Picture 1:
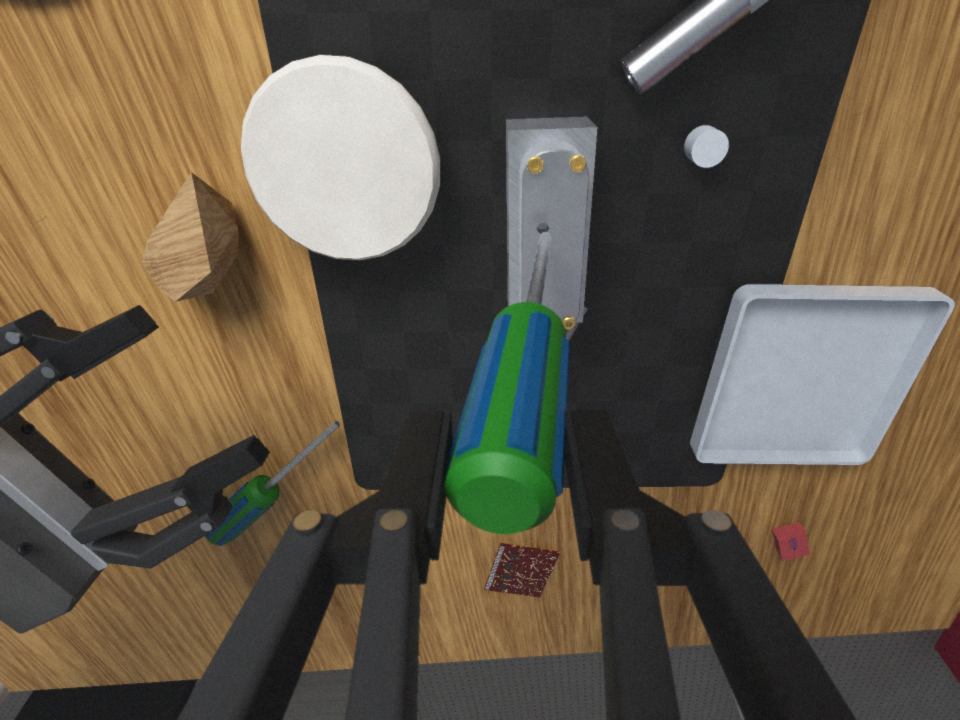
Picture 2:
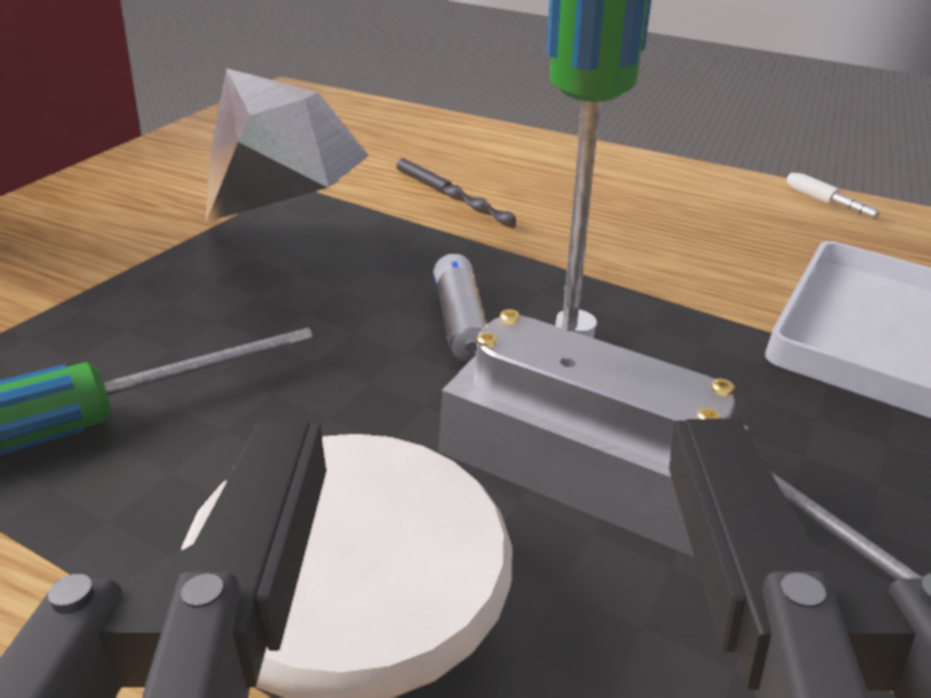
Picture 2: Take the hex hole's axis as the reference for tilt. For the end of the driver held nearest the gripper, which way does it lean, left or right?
left

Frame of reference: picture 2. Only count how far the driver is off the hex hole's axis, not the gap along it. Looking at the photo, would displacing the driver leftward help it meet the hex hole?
No

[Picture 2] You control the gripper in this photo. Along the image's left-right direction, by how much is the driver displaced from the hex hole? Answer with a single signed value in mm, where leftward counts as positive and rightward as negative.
+1 mm

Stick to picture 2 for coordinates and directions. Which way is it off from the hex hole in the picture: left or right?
Left

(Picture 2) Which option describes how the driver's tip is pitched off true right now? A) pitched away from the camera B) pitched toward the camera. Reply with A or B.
A

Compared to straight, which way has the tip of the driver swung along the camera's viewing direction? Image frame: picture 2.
Away from the camera

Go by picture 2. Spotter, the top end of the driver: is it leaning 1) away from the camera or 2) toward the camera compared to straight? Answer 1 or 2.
2
